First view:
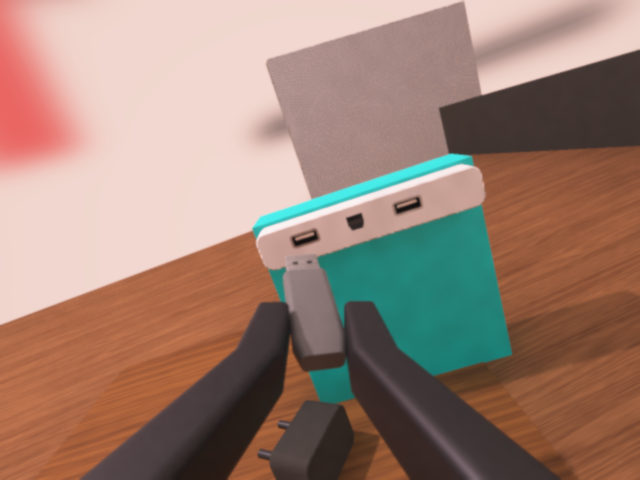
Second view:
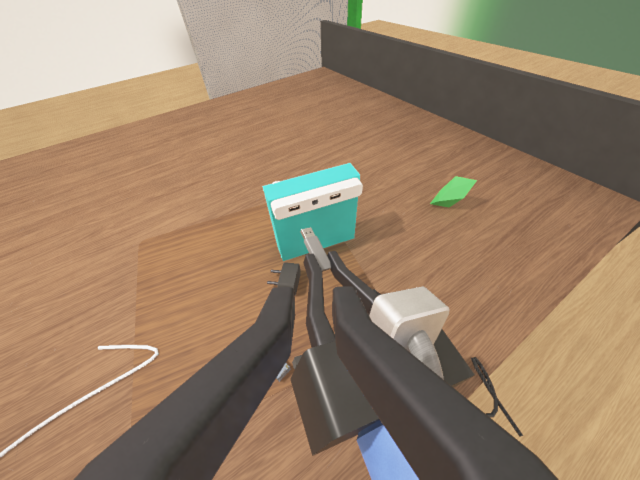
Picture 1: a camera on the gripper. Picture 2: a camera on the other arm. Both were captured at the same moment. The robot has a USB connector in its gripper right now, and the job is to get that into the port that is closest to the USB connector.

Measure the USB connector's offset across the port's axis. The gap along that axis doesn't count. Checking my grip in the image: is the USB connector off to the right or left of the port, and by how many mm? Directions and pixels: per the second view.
Right, 1.0 mm
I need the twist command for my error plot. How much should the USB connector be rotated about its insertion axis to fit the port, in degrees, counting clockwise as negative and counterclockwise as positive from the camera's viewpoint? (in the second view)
18°
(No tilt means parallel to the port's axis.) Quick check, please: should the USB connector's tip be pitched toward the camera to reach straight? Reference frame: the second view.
No
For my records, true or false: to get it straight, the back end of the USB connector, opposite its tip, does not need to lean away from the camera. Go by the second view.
True
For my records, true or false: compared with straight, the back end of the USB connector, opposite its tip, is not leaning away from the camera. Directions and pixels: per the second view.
False
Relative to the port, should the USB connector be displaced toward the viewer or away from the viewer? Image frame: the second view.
Away from the viewer
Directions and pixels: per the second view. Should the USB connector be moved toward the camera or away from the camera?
away from the camera
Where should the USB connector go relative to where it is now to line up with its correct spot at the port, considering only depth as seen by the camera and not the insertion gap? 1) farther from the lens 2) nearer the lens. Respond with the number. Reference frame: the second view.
1
